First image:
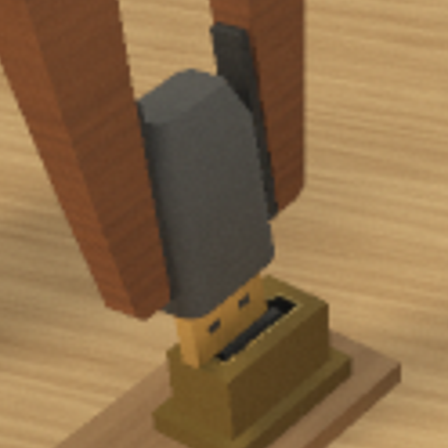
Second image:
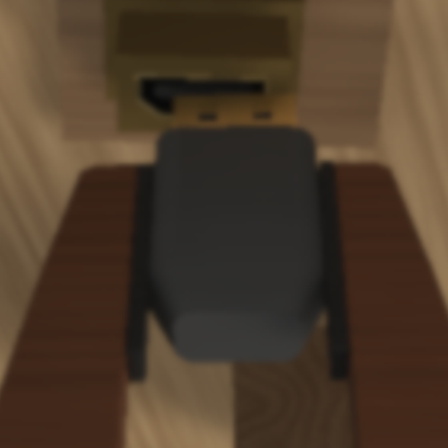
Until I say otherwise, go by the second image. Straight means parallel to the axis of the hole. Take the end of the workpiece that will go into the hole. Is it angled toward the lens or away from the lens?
Toward the lens
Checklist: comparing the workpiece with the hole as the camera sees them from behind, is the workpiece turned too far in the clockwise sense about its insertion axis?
No
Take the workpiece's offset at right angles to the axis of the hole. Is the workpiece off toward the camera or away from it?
away
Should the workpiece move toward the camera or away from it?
toward
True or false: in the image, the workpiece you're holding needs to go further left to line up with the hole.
True
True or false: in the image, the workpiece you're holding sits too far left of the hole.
False
